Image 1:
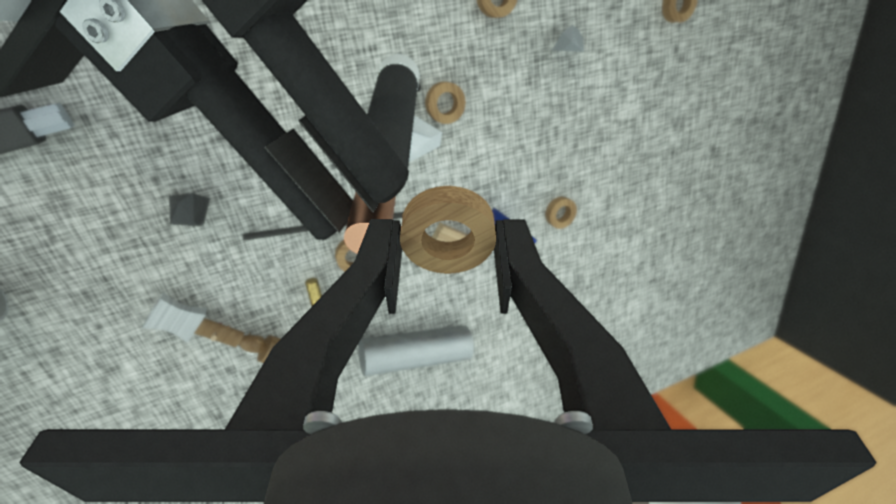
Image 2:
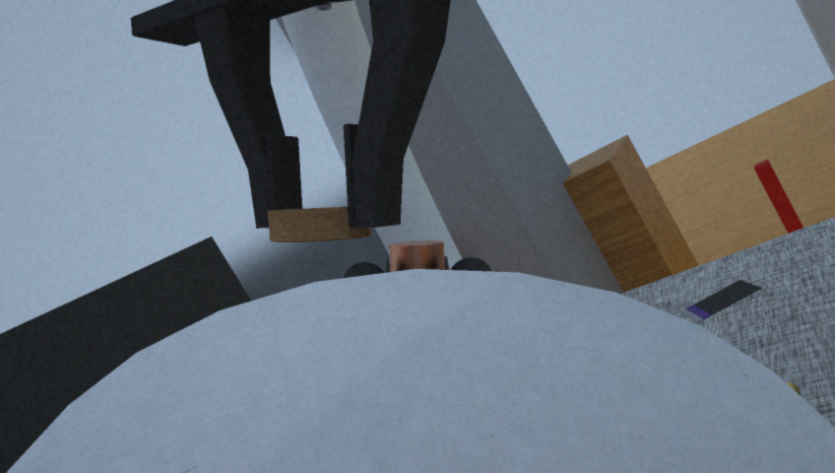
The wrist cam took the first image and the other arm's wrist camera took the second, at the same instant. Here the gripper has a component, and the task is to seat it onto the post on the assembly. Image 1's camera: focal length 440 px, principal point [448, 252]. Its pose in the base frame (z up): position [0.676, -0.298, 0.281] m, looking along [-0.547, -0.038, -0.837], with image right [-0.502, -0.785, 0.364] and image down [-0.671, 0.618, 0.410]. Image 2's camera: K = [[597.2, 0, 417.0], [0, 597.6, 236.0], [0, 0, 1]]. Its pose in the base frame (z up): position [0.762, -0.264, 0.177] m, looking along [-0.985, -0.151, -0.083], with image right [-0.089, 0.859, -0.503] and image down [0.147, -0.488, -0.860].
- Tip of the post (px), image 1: [366, 240]
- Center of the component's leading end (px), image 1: [448, 222]
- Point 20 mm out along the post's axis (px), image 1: [356, 292]
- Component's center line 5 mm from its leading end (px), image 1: [448, 234]
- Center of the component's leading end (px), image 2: [321, 238]
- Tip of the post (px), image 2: [416, 243]
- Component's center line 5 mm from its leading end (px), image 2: [320, 218]
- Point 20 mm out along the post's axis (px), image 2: [412, 160]
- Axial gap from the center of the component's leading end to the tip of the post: 2 mm
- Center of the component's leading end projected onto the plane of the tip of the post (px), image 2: [321, 245]
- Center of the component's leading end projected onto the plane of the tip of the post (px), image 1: [448, 218]
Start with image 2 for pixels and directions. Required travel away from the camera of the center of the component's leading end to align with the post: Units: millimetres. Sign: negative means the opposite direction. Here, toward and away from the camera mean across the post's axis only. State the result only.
-9
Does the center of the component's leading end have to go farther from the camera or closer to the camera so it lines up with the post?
Closer
